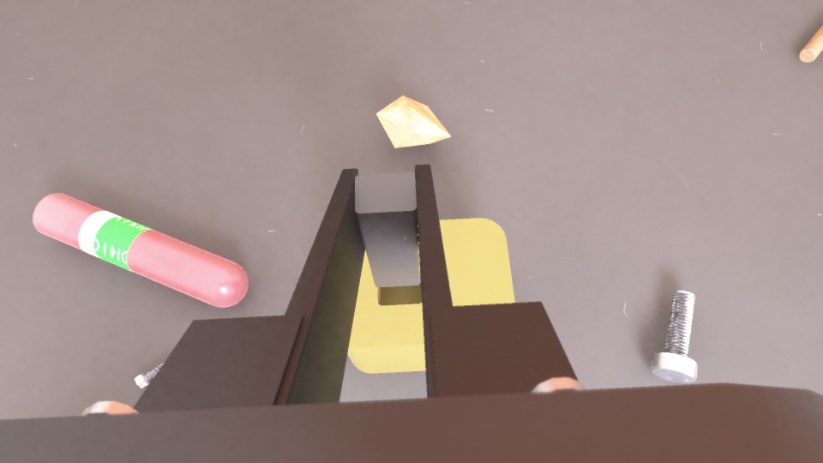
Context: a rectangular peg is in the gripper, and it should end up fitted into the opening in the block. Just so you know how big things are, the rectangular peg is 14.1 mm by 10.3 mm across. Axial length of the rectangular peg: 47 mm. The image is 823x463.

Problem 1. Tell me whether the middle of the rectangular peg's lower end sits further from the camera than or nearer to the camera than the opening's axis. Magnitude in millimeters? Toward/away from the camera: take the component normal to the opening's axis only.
0.0 mm

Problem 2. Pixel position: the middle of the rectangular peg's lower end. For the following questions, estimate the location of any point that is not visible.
(397, 270)

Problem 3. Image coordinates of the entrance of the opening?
(399, 288)

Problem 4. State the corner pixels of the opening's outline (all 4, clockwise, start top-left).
(377, 274), (421, 272), (423, 303), (377, 306)

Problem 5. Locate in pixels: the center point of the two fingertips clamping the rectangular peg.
(389, 206)

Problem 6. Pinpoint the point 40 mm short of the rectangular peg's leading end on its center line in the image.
(387, 207)

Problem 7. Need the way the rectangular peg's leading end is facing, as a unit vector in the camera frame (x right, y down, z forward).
[0.03, 0.44, 0.90]

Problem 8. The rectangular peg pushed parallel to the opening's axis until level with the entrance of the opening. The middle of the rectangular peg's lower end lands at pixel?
(399, 288)

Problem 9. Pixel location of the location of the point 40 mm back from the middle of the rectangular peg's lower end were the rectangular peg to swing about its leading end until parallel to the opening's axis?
(386, 207)

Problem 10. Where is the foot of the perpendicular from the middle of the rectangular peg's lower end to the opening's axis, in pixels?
(397, 271)

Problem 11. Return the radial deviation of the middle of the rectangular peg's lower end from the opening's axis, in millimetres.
0.0 mm
